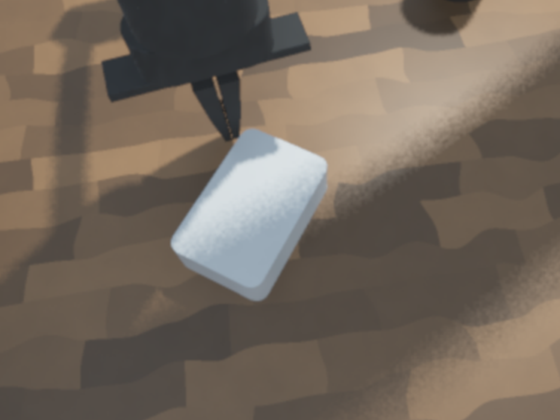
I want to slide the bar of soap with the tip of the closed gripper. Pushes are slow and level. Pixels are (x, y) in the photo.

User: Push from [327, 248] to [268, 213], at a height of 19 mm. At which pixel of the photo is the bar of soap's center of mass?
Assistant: [254, 212]

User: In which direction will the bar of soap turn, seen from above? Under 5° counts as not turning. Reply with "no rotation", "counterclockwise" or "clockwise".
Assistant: no rotation
